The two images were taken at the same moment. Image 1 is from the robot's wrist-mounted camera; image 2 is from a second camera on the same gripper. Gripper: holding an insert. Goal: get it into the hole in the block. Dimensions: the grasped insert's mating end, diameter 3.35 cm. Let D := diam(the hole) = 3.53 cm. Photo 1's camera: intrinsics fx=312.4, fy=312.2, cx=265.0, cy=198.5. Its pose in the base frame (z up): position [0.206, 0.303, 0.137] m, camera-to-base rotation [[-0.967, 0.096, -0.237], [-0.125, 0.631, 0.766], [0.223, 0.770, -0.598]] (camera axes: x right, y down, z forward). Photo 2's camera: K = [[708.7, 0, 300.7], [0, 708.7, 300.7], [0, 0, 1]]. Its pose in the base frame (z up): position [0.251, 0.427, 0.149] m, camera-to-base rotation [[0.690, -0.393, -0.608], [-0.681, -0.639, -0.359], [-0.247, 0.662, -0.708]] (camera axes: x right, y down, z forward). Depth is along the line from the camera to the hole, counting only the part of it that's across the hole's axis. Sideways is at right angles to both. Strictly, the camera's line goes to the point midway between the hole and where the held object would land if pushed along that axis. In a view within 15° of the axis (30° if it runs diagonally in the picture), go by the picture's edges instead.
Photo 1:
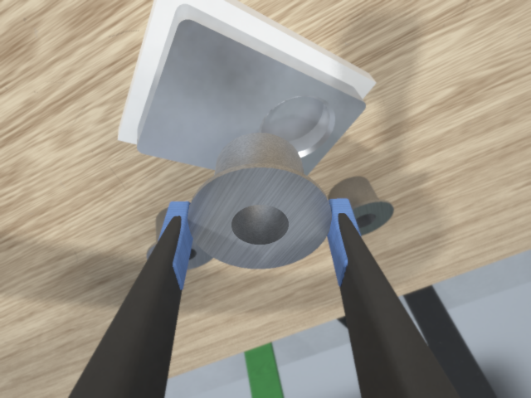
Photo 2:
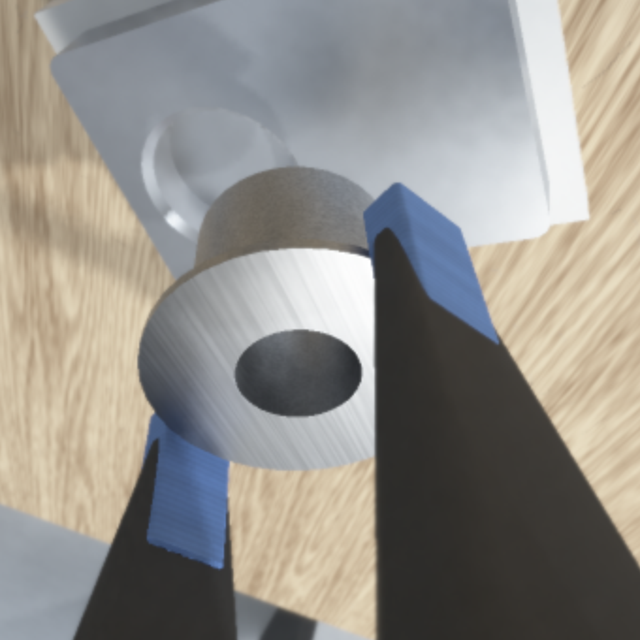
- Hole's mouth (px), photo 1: [297, 130]
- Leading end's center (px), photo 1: [259, 171]
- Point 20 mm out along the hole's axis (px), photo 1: [309, 158]
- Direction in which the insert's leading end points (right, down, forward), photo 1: [-0.02, -0.66, 0.75]
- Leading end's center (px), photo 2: [294, 251]
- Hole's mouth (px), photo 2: [223, 187]
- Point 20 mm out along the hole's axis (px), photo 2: [191, 240]
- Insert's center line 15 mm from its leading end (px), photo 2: [296, 308]
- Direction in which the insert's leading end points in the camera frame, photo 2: [-0.02, -0.66, 0.75]
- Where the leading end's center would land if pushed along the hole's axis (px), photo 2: [336, 151]
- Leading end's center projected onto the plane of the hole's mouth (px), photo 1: [243, 117]

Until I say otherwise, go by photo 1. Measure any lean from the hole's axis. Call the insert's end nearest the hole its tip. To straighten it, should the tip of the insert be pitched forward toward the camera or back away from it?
The tip should be pitched forward toward the camera.

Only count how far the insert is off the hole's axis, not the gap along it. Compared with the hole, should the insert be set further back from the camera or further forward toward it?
Further back

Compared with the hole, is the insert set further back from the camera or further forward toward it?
Further forward

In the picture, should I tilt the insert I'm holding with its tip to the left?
Yes

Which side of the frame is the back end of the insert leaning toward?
Left

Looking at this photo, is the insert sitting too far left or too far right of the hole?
It's sitting too far left.

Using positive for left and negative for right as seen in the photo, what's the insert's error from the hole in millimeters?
+21.4 mm

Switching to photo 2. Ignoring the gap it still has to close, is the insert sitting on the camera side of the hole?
Yes

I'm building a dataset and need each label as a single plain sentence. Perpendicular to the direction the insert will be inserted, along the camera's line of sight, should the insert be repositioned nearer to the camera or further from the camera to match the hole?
It should be repositioned further from the camera.

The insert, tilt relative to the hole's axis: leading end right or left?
Left

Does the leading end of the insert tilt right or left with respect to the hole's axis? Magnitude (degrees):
13 degrees left
